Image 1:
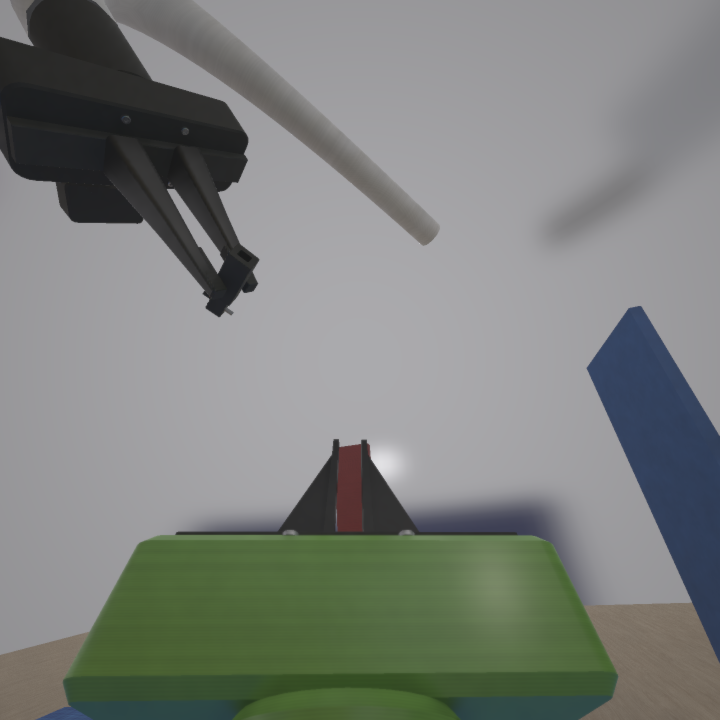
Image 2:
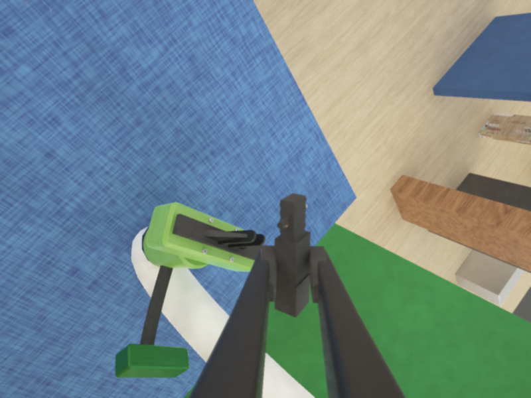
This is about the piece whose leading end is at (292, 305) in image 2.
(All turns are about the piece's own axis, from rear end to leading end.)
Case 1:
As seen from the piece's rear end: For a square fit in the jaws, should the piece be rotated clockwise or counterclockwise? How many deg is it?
30° counterclockwise

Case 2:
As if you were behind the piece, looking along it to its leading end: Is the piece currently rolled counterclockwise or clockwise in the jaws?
Clockwise

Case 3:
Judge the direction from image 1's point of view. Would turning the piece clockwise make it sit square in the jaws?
Yes
